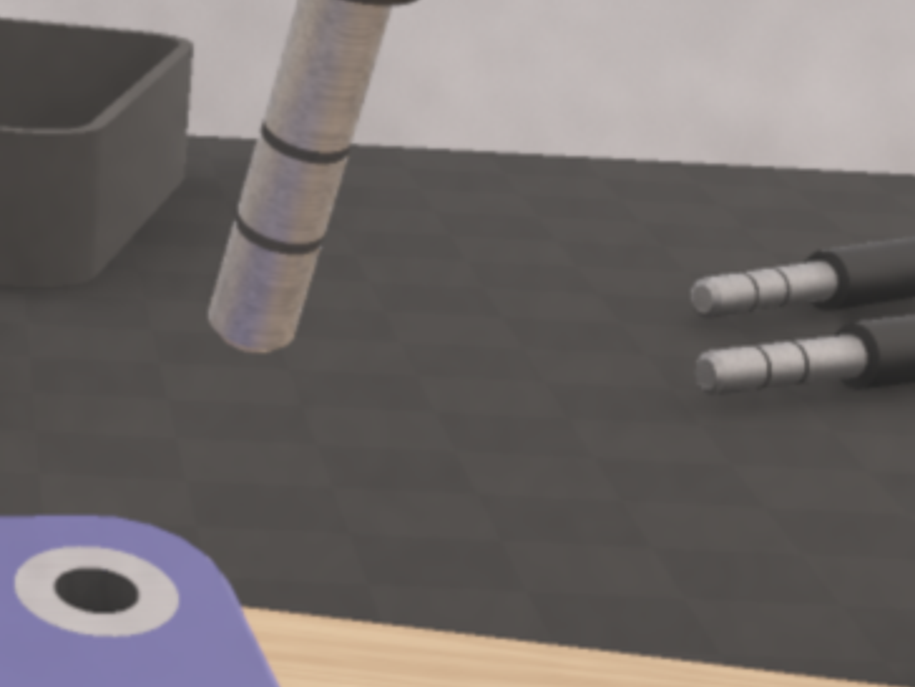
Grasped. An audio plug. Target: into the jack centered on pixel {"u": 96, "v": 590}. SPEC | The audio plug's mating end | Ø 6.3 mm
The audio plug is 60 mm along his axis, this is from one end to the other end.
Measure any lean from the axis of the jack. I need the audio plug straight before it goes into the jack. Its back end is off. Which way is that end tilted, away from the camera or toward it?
Toward the camera.
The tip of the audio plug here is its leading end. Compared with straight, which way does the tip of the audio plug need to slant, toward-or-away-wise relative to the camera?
Toward the camera
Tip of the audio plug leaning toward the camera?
No
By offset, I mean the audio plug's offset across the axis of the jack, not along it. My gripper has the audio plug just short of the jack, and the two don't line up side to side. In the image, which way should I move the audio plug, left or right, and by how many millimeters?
Left, 8 mm
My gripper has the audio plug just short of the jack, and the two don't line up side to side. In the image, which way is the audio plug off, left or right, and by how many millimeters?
Right, 8 mm
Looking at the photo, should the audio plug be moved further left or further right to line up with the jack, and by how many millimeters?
Further left, 8 mm
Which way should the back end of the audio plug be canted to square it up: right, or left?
It should be canted left.
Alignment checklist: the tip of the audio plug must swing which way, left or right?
right
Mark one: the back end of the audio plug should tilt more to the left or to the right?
left
